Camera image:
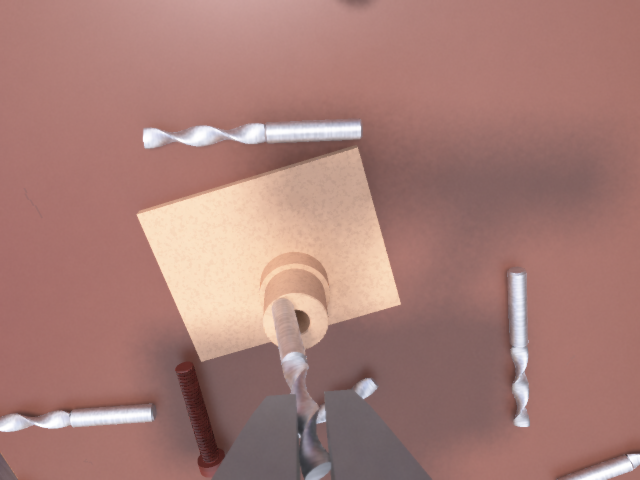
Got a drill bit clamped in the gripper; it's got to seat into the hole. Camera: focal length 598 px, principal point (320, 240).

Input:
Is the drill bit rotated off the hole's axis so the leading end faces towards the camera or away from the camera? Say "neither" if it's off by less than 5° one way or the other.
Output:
neither
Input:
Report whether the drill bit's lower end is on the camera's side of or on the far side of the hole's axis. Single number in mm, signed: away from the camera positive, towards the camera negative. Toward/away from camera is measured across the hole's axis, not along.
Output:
-6.6
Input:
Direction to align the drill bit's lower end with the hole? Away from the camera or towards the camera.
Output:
Away
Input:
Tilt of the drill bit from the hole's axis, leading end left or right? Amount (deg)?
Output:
6° left
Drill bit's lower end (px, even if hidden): (282, 307)
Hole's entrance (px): (295, 322)
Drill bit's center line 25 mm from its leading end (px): (290, 345)
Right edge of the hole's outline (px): (310, 322)
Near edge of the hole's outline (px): (295, 310)
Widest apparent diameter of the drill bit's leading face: 18 px
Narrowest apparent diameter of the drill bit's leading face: 15 px
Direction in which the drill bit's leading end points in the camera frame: [-0.16, -0.37, 0.91]
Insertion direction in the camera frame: [-0.06, -0.37, 0.93]
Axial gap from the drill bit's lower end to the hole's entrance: 0.5 mm
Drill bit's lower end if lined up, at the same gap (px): (295, 323)
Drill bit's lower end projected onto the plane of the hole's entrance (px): (282, 306)
